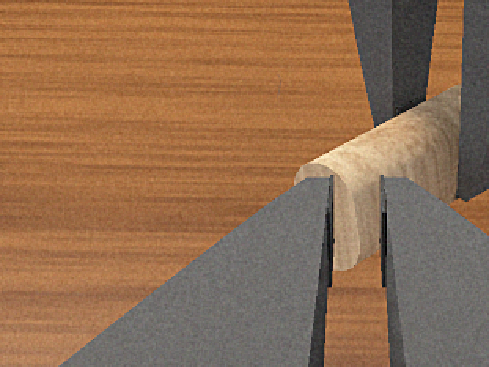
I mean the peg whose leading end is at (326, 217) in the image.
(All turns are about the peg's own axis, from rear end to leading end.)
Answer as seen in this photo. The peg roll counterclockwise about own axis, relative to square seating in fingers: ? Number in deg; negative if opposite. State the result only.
+12
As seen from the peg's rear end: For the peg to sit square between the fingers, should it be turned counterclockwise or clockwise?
Counterclockwise
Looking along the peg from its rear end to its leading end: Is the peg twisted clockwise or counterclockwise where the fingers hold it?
Clockwise
